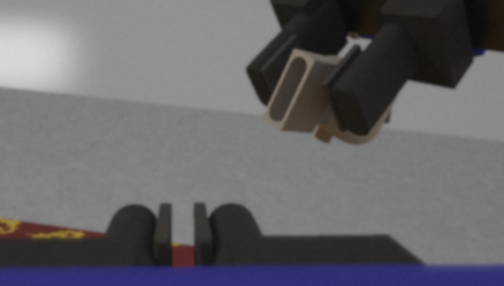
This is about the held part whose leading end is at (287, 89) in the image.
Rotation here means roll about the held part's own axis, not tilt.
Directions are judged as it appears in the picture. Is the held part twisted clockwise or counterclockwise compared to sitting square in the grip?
clockwise
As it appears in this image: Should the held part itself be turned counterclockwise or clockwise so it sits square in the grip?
counterclockwise
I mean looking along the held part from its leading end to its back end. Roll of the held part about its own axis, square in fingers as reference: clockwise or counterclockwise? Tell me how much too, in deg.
clockwise, 15°
